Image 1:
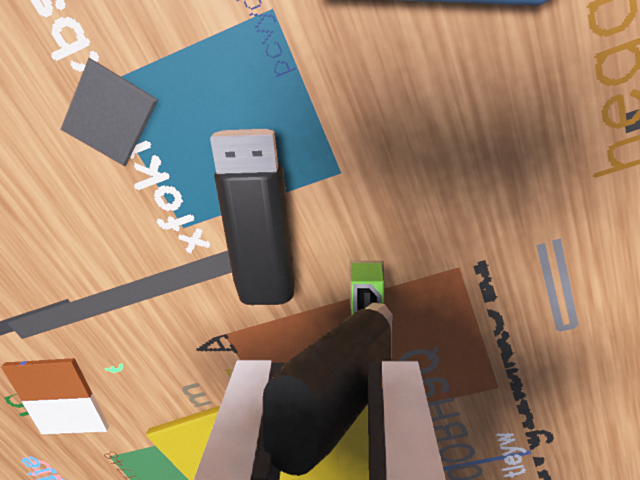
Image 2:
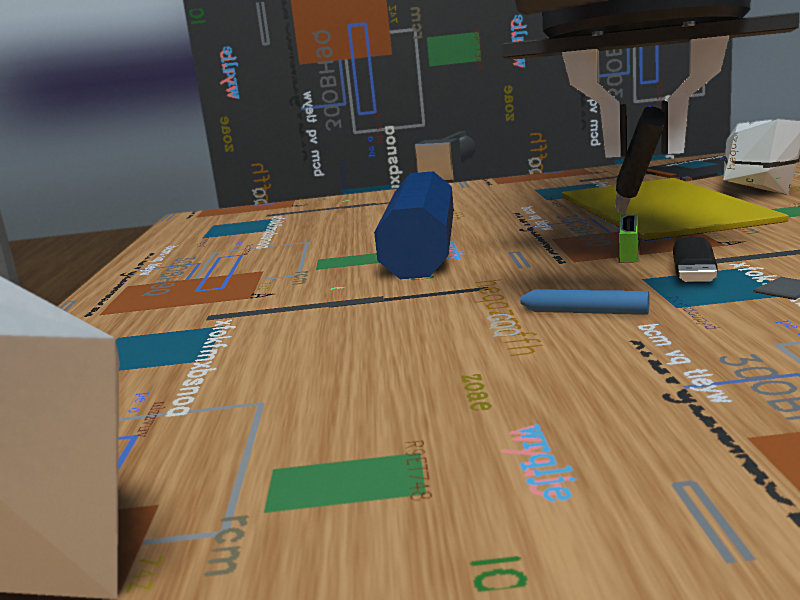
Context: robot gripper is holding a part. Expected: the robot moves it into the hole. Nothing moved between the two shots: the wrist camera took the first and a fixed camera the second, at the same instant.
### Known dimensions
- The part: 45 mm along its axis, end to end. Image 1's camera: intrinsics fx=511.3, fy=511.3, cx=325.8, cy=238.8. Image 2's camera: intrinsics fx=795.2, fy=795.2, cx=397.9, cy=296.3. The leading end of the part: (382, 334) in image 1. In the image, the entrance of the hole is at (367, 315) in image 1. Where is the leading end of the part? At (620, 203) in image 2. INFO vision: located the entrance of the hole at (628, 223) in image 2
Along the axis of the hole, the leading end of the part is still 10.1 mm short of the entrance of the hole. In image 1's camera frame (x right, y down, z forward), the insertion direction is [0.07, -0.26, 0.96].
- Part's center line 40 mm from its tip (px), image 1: (305, 410)
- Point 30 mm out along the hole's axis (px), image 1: (368, 381)
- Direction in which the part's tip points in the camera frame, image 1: [0.39, -0.11, 0.91]
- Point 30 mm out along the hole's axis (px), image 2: (626, 162)
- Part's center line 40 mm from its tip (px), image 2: (649, 127)
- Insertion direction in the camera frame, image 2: [0.18, 0.83, 0.53]
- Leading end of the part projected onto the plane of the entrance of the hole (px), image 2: (620, 223)
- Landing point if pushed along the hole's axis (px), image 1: (380, 316)

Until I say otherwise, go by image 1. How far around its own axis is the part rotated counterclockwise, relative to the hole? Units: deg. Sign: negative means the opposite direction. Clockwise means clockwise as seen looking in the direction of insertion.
0

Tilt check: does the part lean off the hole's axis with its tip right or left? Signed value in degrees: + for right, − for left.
18

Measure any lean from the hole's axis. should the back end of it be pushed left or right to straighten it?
right

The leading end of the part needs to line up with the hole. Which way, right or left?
Left

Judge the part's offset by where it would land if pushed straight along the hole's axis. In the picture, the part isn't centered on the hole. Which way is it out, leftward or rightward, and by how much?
Rightward, 3 mm

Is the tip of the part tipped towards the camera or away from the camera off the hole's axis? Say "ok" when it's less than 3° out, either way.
Away

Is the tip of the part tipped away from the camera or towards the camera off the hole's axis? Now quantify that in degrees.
Away, 9°
